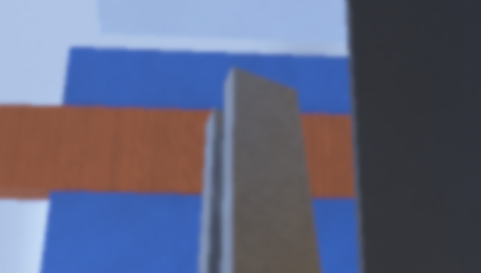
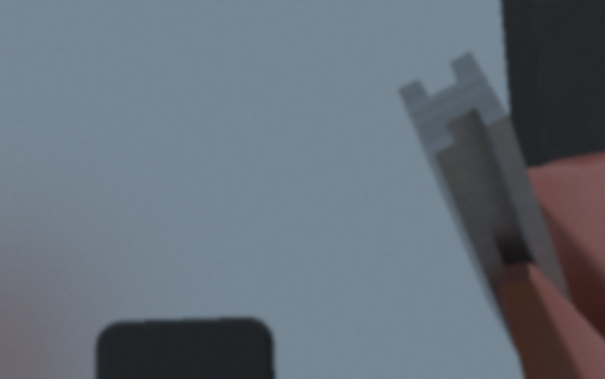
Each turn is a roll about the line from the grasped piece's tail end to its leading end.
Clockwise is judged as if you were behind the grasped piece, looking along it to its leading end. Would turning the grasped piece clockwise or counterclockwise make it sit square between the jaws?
counterclockwise

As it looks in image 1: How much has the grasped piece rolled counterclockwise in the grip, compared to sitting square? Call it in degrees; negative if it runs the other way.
-23

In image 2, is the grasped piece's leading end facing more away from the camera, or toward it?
toward

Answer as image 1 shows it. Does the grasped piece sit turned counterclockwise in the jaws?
no
